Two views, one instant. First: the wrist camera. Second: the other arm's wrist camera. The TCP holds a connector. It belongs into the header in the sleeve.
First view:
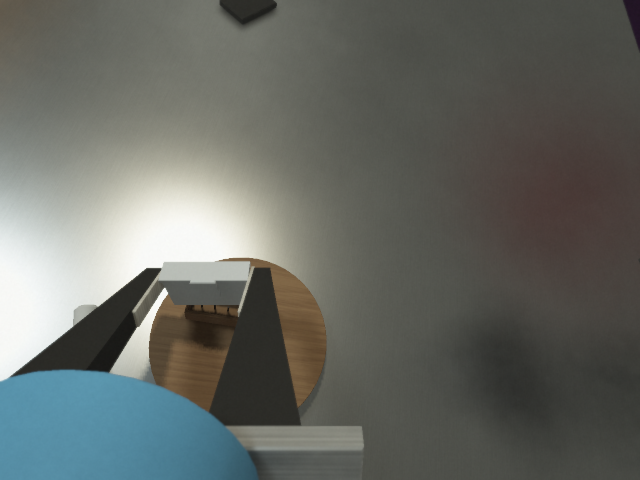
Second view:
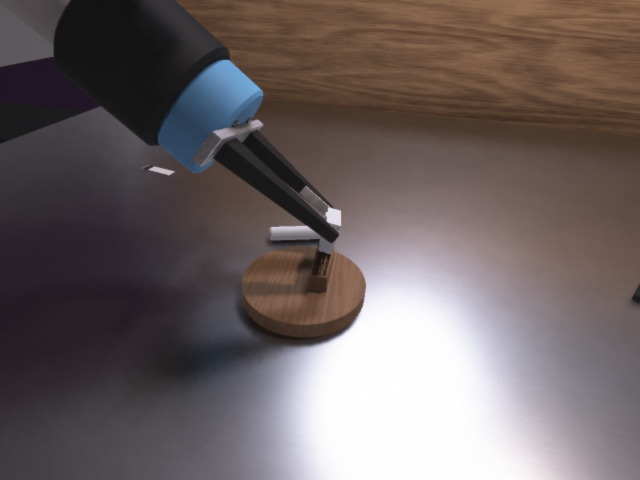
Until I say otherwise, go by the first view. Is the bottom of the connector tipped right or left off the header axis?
right
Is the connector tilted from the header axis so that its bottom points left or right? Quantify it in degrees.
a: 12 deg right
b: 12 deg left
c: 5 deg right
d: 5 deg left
a
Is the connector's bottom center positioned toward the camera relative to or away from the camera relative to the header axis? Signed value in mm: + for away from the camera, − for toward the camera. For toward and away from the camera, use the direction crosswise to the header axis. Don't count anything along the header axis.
+2
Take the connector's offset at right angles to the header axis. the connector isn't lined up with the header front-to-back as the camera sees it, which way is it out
back, away from the camera
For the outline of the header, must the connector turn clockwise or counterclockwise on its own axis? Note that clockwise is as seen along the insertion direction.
clockwise
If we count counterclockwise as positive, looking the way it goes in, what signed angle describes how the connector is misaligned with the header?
4°
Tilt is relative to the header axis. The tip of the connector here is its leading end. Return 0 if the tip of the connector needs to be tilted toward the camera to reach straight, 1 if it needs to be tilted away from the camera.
1
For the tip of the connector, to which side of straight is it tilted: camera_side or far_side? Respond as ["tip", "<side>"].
["tip", "camera_side"]
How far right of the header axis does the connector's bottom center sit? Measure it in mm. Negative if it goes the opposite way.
-6
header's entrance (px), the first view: x=228, y=306
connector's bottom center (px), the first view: x=215, y=296
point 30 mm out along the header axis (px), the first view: x=230, y=284
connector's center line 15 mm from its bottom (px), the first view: x=207, y=277
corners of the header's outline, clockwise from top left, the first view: x=192, y=290, x=266, y=302, x=263, y=322, x=187, y=310
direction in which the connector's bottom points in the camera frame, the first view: [0.00, 0.62, 0.78]
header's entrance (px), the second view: x=322, y=259
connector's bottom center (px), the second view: x=325, y=243
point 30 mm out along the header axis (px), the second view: x=324, y=220
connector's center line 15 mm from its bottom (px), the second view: x=332, y=222
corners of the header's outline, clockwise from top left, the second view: x=319, y=245, x=332, y=246, x=325, y=276, x=310, y=274
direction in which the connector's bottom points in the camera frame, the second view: [-0.28, 0.90, 0.34]
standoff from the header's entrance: 9 mm
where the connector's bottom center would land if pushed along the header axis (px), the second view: x=324, y=254
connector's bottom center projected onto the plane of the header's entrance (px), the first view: x=215, y=302
